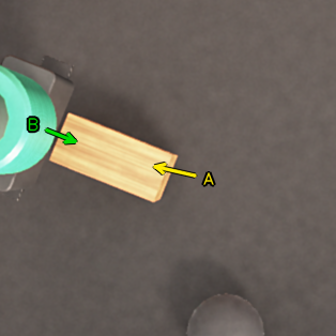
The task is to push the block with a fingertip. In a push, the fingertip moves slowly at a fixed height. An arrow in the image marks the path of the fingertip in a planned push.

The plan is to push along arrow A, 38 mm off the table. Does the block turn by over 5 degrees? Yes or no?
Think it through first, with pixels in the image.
The push goes from [194, 175] to [155, 166].
In the image, it goes mostly left.
The center of mass is at [116, 157].
The push's line passes through the center of mass.
Pushing left, through the center of mass, slides it with almost no turn.
Answer: No
